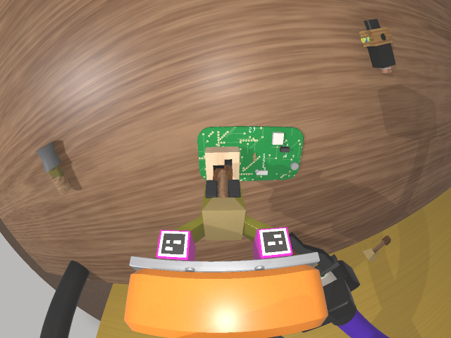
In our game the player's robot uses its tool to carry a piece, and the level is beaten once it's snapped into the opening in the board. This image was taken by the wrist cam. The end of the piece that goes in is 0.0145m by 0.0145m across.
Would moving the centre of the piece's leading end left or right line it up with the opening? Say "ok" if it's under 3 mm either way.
ok
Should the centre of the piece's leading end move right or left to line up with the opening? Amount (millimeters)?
Right, 0.2 mm
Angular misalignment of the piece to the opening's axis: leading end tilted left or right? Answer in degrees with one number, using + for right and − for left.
1
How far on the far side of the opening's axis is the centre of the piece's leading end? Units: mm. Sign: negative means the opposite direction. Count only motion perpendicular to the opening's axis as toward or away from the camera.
-0.3
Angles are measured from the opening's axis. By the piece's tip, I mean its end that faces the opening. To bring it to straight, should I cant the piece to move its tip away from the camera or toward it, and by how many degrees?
Tip away from the camera, 9°
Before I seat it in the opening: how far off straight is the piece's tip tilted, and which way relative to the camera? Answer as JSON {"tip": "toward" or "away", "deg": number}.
{"tip": "toward", "deg": 9}
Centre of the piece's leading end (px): [222, 169]
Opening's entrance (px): [222, 168]
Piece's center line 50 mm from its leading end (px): [223, 219]
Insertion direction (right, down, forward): [-0.03, -0.47, 0.88]
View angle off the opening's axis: 28°
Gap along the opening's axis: 3.1 mm
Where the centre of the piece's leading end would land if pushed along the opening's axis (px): [222, 167]
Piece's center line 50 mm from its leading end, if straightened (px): [224, 210]
